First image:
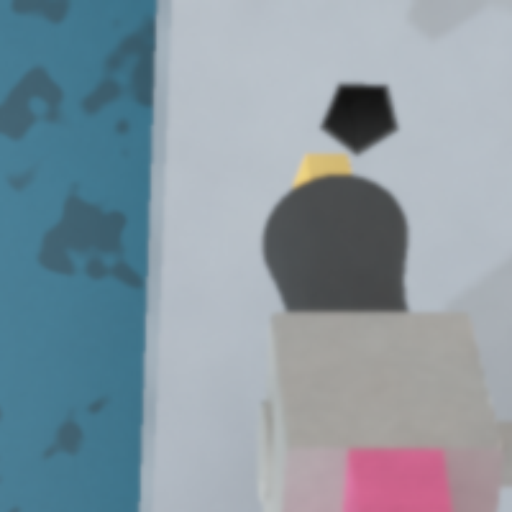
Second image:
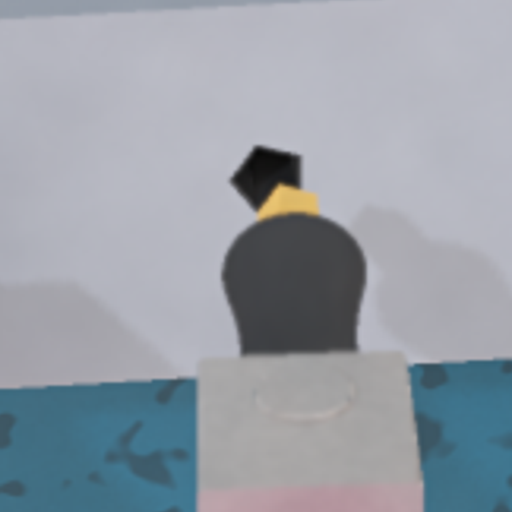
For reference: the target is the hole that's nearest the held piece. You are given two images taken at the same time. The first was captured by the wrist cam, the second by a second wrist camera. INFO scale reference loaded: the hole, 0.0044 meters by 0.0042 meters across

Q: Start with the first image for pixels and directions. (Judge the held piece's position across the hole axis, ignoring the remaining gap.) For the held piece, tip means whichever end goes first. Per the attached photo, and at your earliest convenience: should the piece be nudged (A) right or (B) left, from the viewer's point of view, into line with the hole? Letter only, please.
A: A
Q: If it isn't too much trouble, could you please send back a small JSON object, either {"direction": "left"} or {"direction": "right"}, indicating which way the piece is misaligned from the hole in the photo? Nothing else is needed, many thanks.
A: {"direction": "left"}
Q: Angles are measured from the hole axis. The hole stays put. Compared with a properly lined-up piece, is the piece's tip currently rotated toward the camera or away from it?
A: The tip is rotated 4° toward the camera.
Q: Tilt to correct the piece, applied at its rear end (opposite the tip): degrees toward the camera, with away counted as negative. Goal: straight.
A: 4°
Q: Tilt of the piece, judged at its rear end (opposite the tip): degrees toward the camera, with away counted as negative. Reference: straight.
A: -4°
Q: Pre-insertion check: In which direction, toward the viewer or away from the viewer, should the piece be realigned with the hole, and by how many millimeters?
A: Away from the viewer, 1.1 mm
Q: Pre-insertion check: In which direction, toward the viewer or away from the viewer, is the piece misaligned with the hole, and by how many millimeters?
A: Toward the viewer, 1.1 mm
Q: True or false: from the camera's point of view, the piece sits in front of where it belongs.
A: True
